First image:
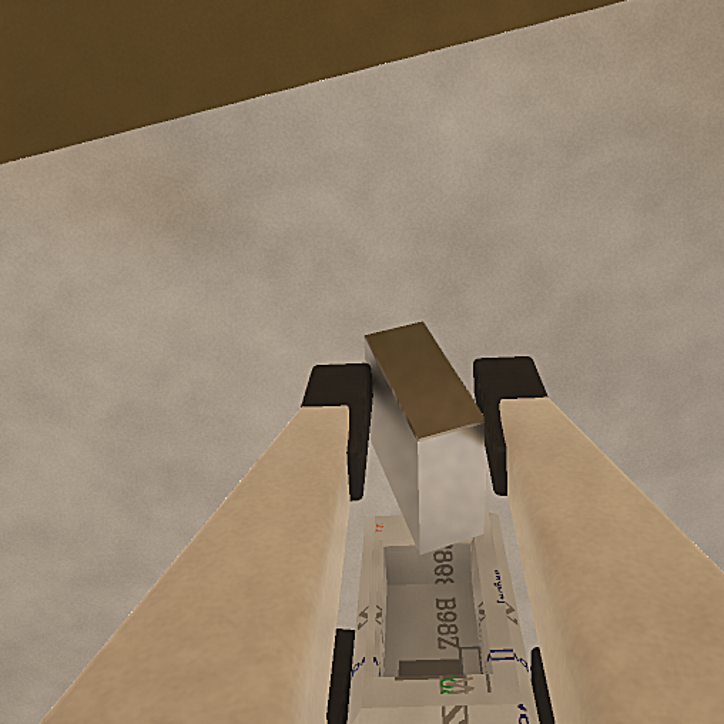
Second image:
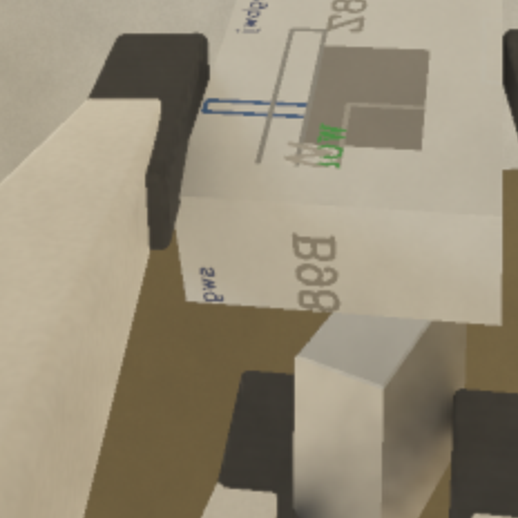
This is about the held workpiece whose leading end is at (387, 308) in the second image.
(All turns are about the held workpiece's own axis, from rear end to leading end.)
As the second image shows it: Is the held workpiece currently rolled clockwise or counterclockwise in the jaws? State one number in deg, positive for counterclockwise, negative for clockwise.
-19

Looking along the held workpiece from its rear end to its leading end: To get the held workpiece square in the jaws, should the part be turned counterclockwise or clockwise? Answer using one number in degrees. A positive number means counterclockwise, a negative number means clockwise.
-19

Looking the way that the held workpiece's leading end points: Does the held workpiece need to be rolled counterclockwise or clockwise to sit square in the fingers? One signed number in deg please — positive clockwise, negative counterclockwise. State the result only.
19

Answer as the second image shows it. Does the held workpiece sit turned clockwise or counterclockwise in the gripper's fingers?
clockwise
